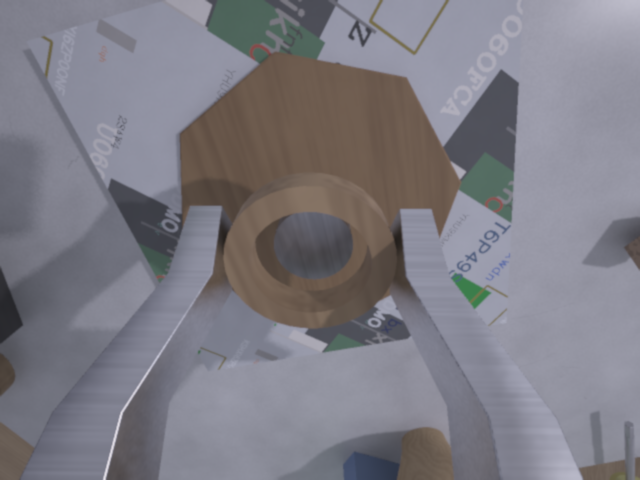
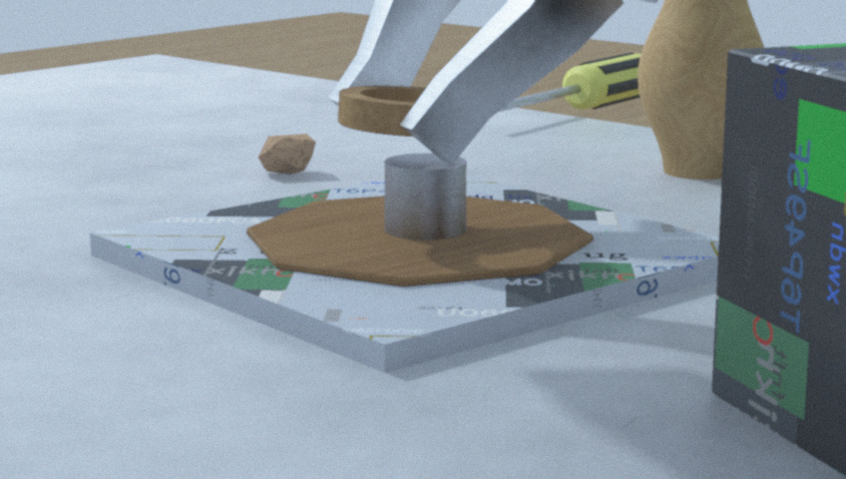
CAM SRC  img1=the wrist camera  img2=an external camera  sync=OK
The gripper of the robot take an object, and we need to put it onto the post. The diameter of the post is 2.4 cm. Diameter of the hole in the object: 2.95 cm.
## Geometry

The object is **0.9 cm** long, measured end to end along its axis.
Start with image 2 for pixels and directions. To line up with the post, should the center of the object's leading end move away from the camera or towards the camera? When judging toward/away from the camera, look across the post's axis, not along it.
away
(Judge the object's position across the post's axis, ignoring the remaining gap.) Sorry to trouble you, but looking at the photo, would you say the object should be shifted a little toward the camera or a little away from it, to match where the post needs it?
away
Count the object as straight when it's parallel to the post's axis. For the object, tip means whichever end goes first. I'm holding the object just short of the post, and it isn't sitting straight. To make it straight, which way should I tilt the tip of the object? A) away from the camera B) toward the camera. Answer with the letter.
A
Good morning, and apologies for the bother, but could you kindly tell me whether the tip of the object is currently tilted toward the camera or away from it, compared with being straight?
Toward
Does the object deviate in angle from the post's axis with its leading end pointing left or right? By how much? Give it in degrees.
3° left
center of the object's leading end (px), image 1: (311, 247)
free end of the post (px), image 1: (313, 246)
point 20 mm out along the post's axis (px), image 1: (311, 284)
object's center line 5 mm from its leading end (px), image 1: (310, 258)
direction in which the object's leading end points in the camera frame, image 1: [0.00, -0.52, 0.86]
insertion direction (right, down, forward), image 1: [0.00, -0.45, 0.89]
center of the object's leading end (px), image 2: (409, 125)
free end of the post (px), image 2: (425, 161)
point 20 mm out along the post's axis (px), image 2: (425, 93)
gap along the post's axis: 0.011 m
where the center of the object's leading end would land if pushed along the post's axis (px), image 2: (409, 163)
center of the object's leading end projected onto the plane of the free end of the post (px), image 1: (312, 229)
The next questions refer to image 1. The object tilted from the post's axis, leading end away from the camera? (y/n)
no
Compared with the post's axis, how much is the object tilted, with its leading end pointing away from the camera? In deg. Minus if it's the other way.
-4
